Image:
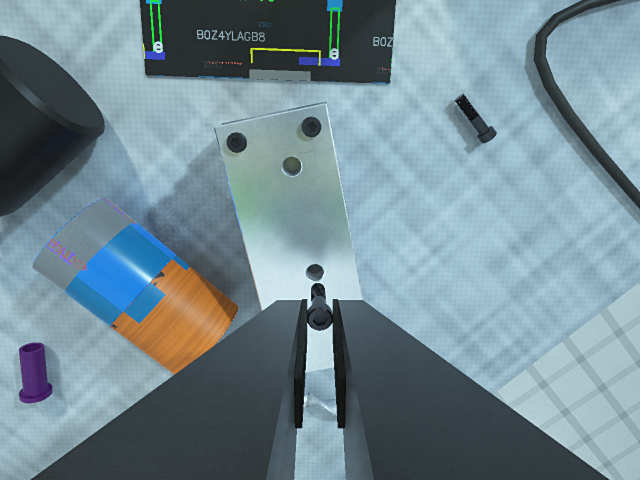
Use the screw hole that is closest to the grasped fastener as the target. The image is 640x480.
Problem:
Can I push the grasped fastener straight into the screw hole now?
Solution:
Yes. It's lined up and straight, so push it straight in.
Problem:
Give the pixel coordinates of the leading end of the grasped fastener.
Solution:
[317, 288]
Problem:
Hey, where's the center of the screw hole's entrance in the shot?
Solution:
[315, 272]
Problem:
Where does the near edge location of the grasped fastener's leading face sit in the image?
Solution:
[317, 282]
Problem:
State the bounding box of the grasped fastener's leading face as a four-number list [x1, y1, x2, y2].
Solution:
[310, 282, 325, 295]
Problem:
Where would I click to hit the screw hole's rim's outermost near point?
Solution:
[314, 264]
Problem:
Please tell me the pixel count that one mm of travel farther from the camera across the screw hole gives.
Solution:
3.0
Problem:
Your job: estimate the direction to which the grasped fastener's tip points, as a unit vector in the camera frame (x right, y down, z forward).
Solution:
[-0.03, -0.27, 0.96]
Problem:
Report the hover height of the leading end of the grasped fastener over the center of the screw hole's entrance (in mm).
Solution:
13.4
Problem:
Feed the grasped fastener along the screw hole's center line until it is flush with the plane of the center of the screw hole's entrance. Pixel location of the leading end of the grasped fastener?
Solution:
[316, 272]
